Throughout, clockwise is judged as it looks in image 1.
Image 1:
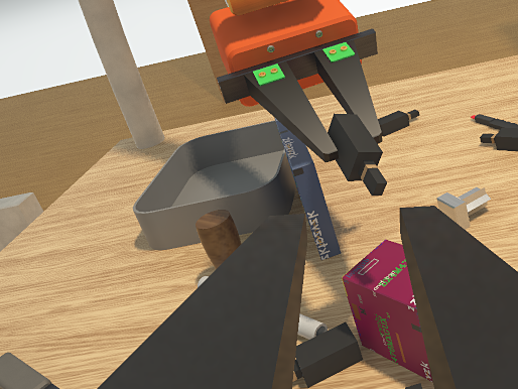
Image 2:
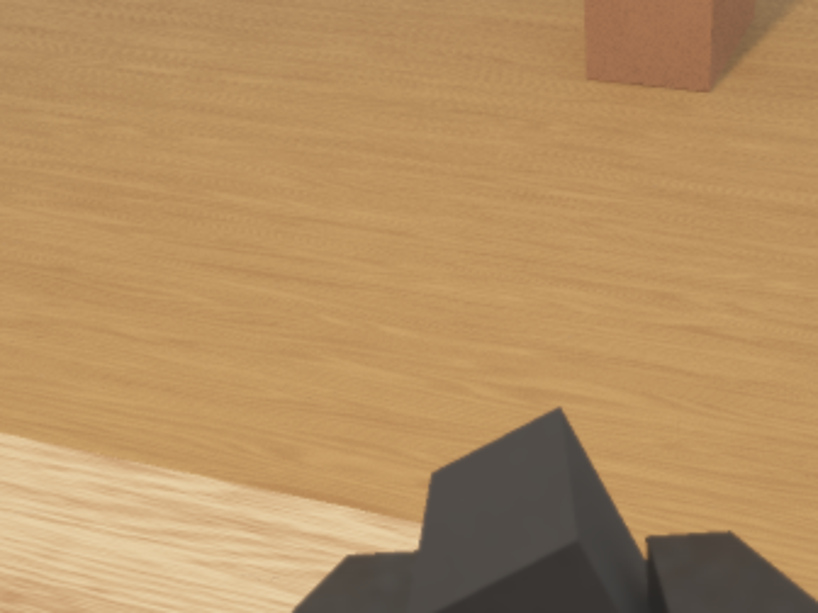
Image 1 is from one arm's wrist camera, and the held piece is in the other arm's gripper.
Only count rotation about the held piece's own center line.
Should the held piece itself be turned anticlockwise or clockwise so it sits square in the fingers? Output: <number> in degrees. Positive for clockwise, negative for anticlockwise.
-25
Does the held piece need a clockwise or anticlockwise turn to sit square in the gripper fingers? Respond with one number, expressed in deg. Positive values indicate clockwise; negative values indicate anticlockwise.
-25
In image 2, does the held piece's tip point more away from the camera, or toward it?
away
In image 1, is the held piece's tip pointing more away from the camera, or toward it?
toward
